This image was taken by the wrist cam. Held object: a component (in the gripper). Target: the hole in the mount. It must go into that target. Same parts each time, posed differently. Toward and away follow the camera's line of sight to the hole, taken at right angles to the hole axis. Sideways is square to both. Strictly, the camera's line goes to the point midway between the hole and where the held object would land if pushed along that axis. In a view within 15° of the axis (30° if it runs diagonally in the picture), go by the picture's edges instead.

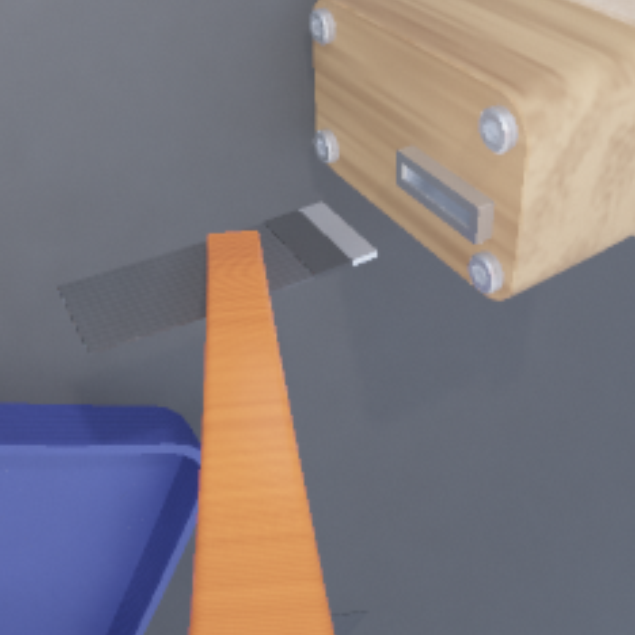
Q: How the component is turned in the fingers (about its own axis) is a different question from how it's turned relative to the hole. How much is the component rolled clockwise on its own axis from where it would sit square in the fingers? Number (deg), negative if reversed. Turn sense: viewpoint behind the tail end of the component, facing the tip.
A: 0
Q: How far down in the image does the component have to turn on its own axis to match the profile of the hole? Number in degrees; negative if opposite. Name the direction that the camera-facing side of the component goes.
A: 0
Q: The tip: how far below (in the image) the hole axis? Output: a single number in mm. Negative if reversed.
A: 0.0

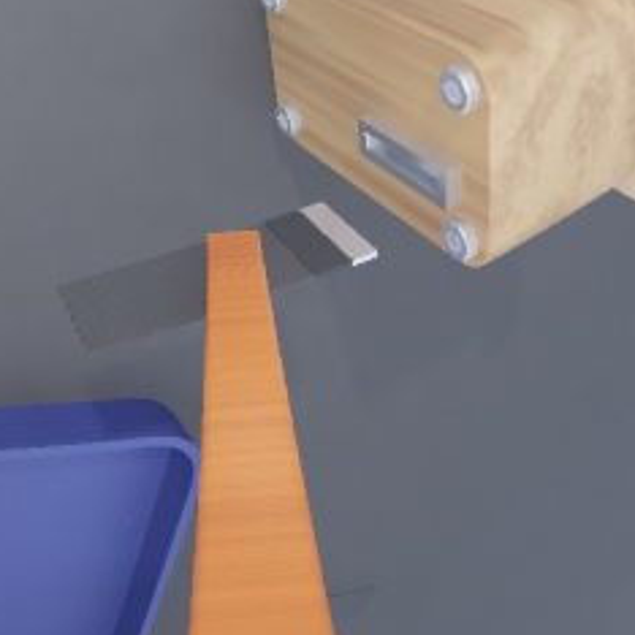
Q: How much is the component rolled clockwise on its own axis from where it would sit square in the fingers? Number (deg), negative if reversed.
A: 0
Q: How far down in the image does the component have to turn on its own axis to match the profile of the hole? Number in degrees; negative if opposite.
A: 0
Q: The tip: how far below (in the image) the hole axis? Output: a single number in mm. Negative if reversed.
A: 5.3

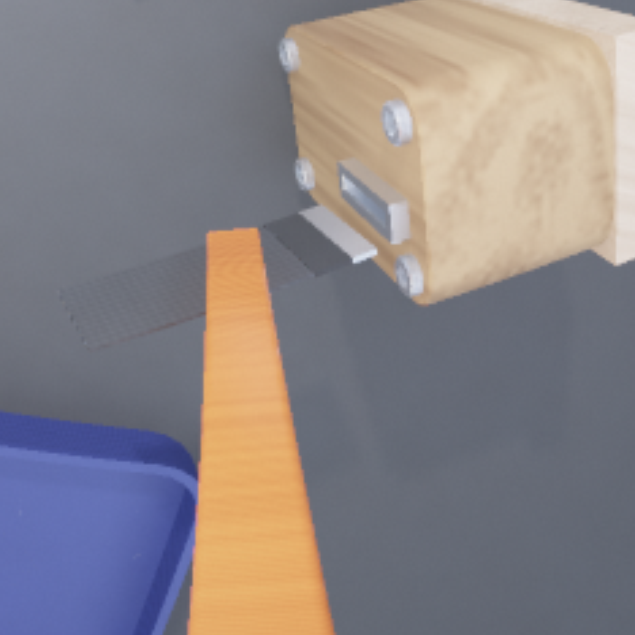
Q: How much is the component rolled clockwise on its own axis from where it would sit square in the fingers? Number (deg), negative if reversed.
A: -3
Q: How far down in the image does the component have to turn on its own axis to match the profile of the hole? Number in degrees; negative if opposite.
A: -6
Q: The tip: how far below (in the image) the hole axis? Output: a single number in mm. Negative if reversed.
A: 3.4

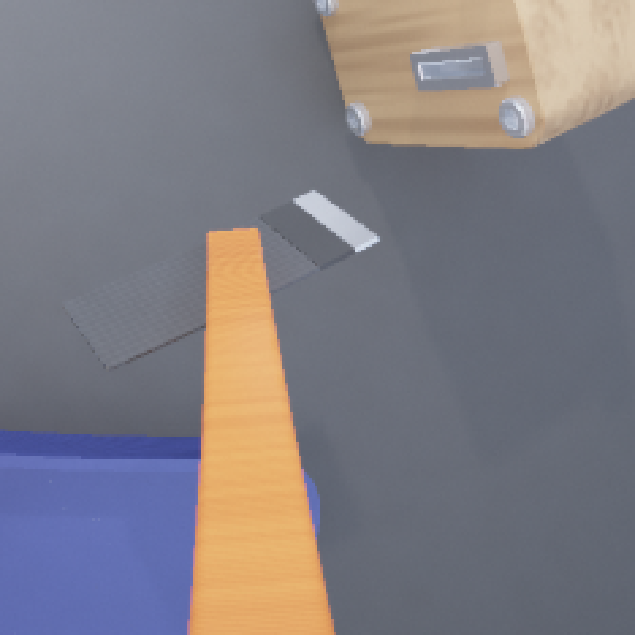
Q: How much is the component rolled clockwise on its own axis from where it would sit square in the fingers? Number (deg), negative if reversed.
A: 1
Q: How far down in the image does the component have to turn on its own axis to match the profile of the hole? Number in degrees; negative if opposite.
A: -24
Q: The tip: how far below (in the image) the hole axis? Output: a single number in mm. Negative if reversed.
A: 14.6

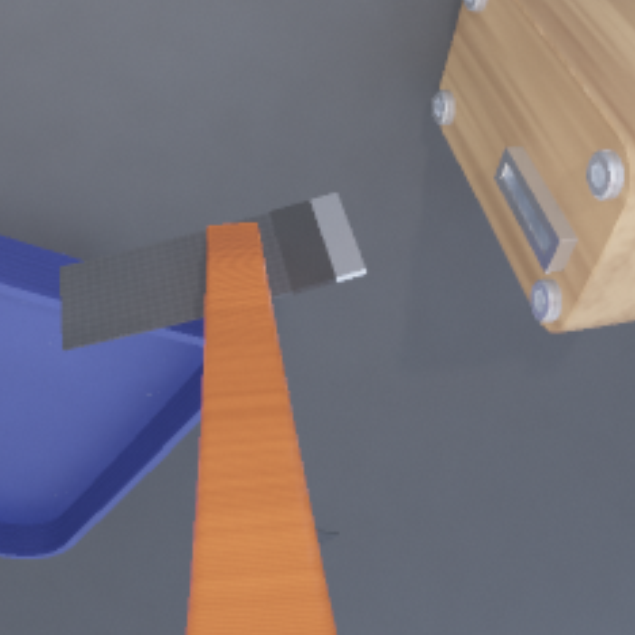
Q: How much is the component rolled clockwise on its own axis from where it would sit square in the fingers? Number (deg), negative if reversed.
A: 12
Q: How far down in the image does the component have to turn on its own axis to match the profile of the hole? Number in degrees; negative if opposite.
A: 0
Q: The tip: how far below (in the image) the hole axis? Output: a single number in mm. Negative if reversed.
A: 1.7

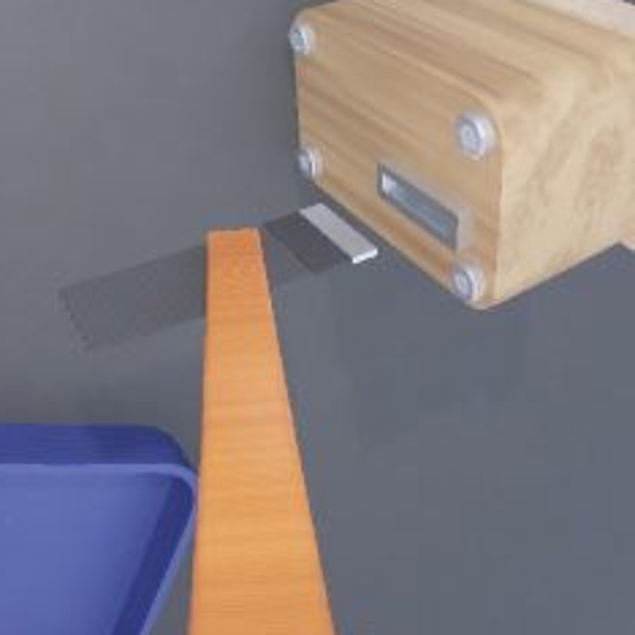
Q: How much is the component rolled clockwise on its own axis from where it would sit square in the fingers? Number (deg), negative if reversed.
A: -2
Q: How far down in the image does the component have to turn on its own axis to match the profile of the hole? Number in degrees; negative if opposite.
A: 0
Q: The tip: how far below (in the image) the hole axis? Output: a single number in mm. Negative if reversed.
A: -0.3

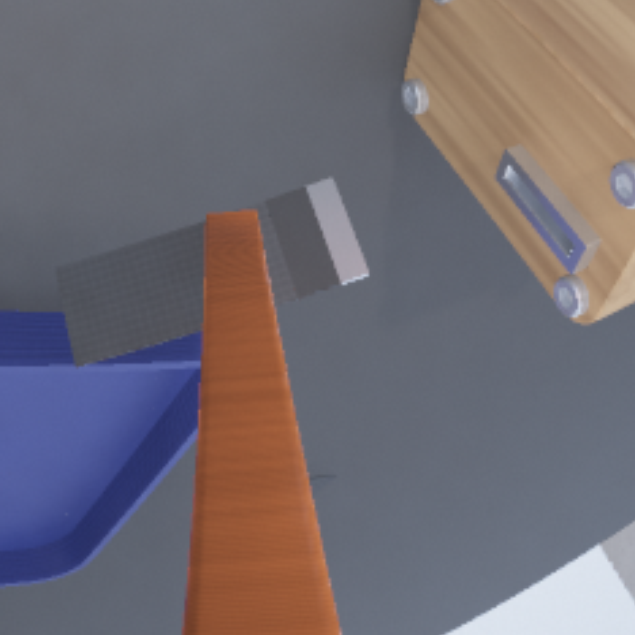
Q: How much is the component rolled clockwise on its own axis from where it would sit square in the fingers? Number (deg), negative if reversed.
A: 32
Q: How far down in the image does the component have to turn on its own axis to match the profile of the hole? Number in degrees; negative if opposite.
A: -13
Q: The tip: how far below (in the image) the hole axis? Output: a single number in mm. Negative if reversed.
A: -6.7

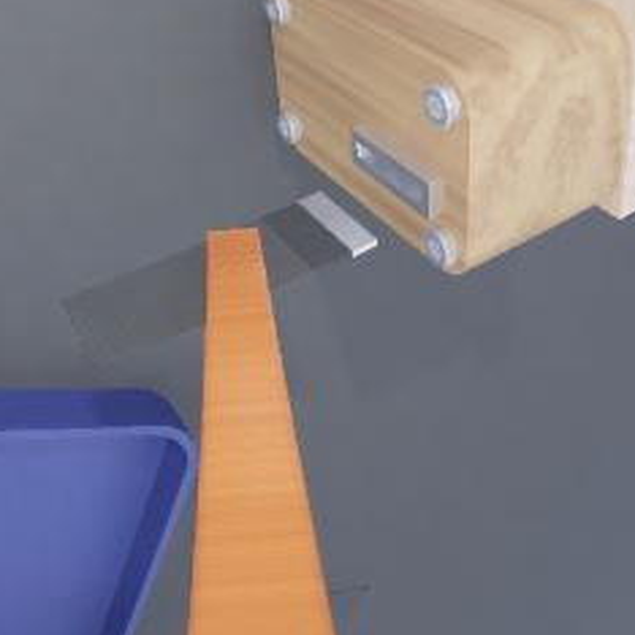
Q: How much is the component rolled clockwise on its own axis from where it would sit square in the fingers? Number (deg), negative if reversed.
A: 0
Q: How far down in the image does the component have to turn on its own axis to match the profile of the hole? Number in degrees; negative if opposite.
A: 0
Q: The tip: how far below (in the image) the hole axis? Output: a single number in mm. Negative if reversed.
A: 3.9
